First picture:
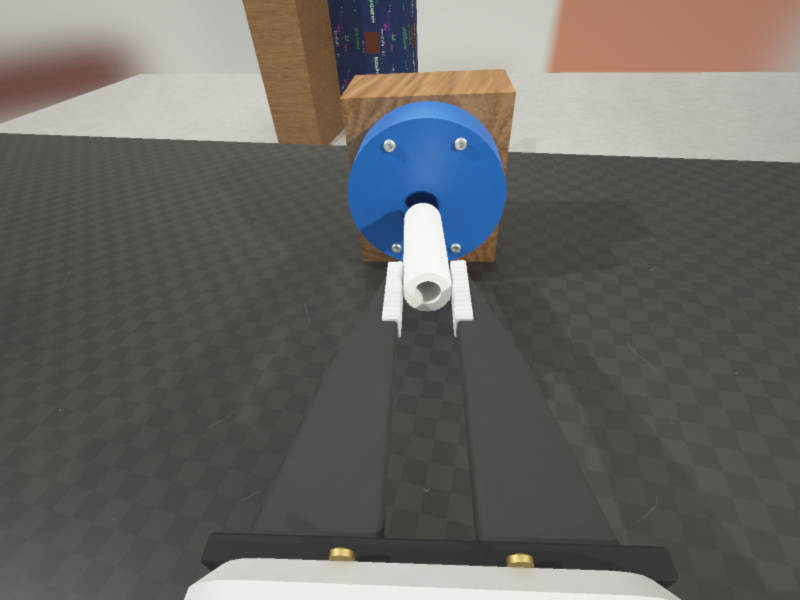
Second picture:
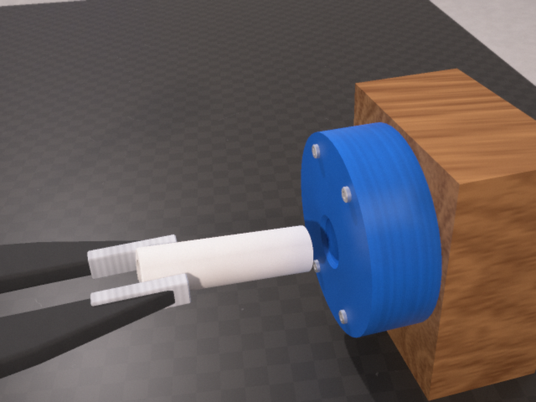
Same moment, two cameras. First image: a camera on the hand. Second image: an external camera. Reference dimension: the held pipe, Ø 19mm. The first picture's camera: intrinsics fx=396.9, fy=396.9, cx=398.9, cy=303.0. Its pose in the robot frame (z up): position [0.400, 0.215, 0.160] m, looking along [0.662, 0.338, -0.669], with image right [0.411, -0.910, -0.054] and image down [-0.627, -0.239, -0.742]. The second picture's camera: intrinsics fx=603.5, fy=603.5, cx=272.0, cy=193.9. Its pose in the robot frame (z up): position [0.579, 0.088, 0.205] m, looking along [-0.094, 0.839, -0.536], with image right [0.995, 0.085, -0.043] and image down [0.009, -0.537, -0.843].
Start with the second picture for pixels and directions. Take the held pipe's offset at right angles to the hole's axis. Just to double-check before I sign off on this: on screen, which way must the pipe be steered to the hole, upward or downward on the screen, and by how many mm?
Upward, 1 mm

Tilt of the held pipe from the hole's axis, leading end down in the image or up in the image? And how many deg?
3° down

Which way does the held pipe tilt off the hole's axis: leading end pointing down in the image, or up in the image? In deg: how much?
3° down

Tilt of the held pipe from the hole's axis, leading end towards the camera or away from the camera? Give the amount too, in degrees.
7° away

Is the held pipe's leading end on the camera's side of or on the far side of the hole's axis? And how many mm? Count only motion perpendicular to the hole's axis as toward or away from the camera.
1 mm to the camera's side

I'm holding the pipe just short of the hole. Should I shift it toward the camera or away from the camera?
I should shift it away from the camera.
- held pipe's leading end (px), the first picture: [422, 220]
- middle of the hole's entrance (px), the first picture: [420, 210]
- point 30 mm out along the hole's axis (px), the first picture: [418, 241]
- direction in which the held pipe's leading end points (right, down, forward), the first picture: [0.02, -0.58, 0.81]
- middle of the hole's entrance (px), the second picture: [329, 241]
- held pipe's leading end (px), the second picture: [304, 248]
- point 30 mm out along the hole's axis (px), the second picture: [259, 255]
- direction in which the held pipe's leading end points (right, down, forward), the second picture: [0.94, -0.11, 0.31]
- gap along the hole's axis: 11 mm
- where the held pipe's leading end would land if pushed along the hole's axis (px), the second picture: [330, 243]
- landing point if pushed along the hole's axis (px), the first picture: [423, 210]
